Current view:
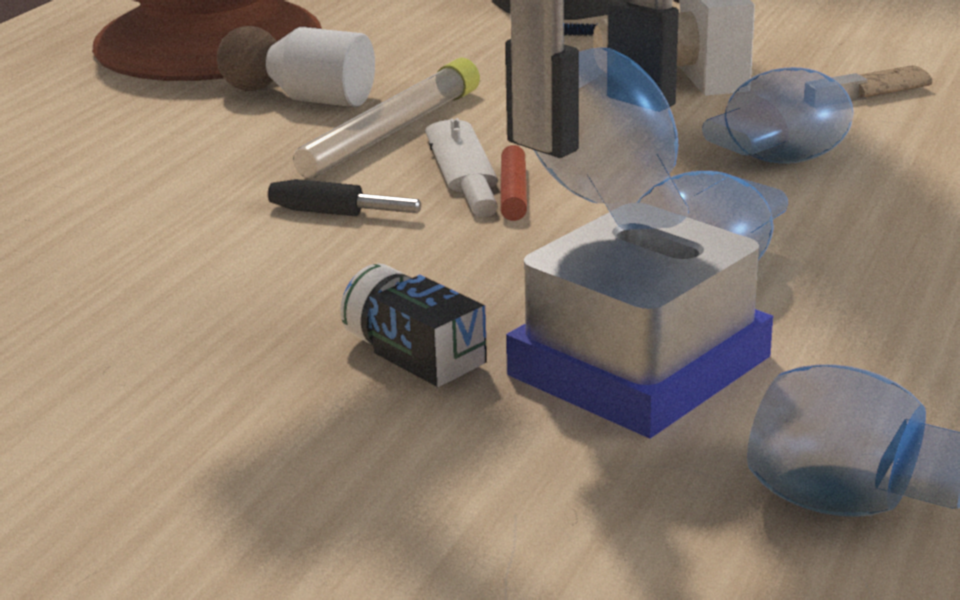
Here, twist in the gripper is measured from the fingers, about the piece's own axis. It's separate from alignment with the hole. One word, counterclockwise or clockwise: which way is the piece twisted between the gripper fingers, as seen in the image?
clockwise
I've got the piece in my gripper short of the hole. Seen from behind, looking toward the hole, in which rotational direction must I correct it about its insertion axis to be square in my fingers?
Counter-clockwise
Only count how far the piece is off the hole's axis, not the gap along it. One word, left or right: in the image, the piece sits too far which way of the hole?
left
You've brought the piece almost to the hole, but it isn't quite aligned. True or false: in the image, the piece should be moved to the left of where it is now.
False
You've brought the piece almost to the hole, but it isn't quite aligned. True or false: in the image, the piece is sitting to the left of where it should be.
True
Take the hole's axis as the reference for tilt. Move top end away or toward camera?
away
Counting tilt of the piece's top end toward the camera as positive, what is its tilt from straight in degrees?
4°
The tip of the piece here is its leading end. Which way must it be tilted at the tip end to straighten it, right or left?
left
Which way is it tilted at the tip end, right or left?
right
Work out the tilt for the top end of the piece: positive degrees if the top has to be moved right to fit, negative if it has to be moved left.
+29°
